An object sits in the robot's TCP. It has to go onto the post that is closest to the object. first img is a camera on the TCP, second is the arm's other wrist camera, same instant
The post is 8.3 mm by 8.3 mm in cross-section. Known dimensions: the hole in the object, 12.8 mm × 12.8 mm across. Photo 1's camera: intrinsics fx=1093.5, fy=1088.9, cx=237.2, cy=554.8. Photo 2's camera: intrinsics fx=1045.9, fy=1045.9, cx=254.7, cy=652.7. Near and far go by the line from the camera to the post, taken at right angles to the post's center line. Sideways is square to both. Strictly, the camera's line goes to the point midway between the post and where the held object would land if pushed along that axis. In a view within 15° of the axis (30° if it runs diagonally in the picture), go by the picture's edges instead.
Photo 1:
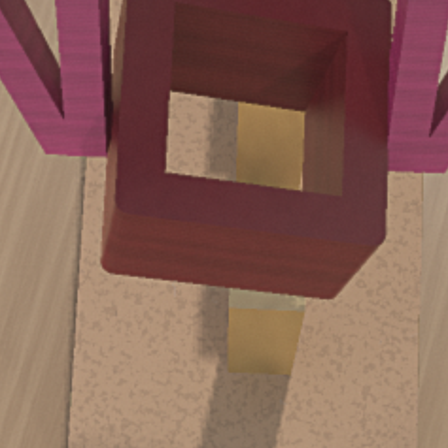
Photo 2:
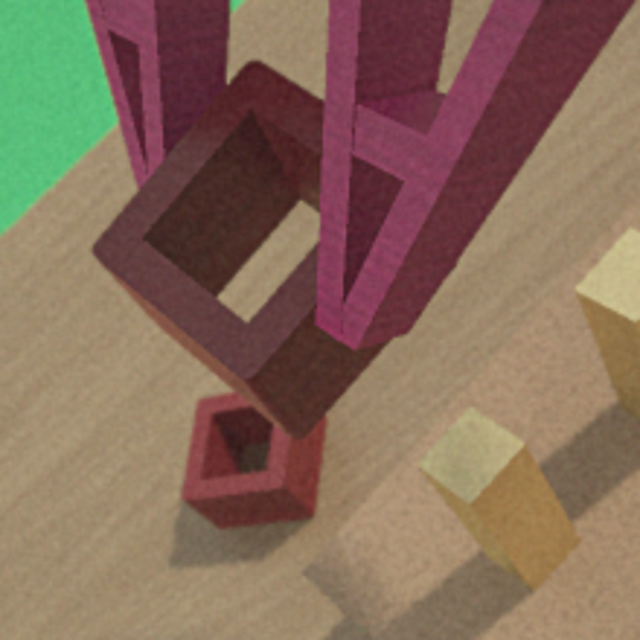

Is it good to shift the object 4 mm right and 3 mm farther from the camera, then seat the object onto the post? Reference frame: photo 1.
No. Tilt the object's top 11.1° left, pivoting on its bottom. Then make that move, and guide it straight on.

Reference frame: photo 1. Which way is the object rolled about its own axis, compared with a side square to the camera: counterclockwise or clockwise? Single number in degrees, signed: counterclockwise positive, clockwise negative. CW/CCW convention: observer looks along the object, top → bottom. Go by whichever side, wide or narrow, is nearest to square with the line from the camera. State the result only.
19.5
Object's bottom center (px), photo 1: (226, 173)
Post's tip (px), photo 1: (268, 272)
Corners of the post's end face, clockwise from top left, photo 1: (232, 234), (307, 238), (305, 311), (228, 307)
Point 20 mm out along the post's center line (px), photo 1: (277, 190)
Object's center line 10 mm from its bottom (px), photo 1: (253, 112)
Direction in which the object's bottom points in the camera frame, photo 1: [-0.21, 0.11, 0.97]
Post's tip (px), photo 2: (469, 454)
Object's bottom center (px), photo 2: (300, 294)
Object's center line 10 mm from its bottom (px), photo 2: (257, 226)
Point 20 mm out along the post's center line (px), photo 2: (397, 347)
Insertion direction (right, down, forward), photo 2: [0.49, 0.32, 0.81]
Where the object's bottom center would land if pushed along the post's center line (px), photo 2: (421, 455)
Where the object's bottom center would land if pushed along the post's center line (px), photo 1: (225, 297)

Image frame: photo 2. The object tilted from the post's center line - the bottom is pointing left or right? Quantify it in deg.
Left, 3.2°
